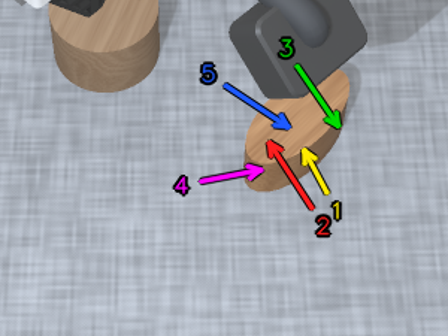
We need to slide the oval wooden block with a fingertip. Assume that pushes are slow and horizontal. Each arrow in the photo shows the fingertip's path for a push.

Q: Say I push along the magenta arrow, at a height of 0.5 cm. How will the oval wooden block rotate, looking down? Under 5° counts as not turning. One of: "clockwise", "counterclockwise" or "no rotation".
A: counterclockwise
